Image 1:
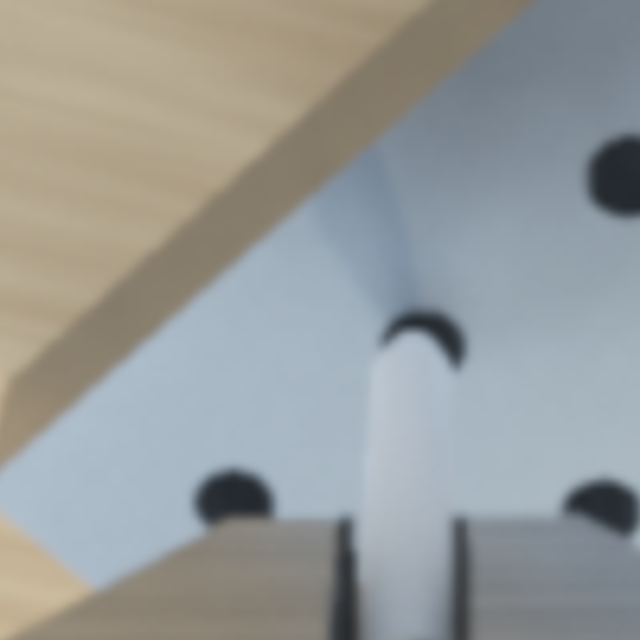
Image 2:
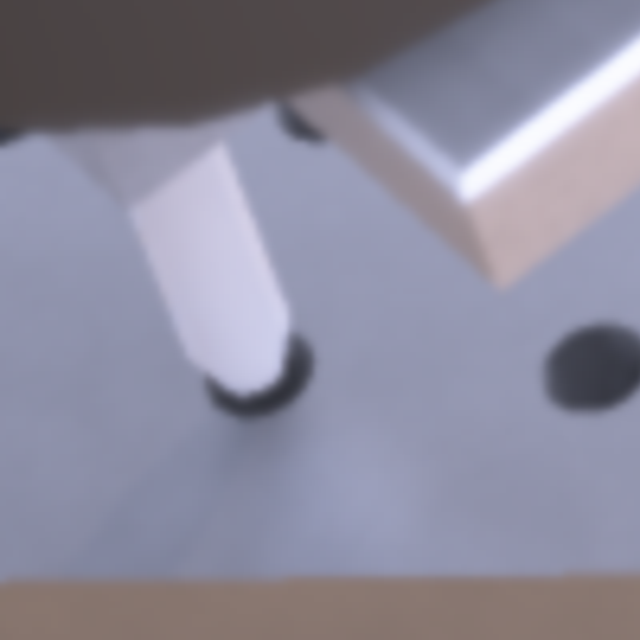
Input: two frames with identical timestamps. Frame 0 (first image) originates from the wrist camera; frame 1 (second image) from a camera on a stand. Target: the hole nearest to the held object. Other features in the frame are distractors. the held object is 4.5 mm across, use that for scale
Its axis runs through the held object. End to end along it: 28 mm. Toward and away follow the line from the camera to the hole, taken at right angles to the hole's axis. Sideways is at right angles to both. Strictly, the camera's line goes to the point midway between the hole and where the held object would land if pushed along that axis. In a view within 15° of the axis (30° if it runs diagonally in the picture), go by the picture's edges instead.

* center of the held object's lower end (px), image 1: (412, 353)
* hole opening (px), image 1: (423, 348)
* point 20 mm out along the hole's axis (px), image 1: (421, 552)
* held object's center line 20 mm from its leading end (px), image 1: (407, 569)
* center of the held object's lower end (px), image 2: (250, 367)
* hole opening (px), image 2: (259, 372)
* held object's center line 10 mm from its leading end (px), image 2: (195, 227)
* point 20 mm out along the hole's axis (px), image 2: (138, 92)
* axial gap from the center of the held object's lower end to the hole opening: 1.4 mm
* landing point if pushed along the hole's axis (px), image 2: (258, 386)
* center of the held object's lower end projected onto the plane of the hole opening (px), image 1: (412, 340)

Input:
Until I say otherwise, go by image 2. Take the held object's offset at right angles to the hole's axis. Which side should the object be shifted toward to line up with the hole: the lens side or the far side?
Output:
the far side

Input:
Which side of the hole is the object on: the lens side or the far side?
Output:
the lens side

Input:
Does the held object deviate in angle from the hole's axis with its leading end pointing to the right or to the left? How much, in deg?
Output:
left, 1°

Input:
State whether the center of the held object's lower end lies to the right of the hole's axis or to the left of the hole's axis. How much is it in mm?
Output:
left, 0.3 mm
